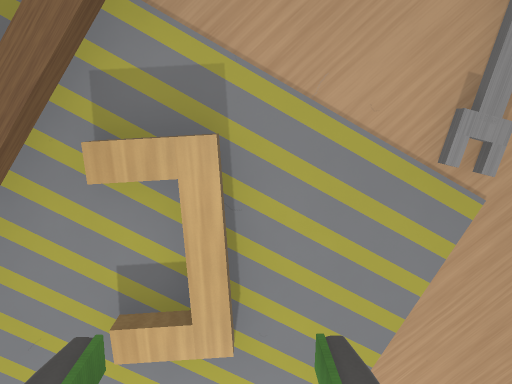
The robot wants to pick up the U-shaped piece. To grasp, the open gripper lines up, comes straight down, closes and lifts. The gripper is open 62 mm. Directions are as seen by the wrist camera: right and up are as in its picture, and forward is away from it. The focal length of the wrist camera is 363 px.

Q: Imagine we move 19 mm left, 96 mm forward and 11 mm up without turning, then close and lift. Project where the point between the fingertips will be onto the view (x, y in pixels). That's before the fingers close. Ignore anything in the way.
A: (199, 256)

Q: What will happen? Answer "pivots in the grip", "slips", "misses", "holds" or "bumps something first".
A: misses

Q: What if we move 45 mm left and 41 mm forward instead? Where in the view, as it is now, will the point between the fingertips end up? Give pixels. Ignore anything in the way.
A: (114, 307)

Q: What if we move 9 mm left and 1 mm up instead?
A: (179, 348)
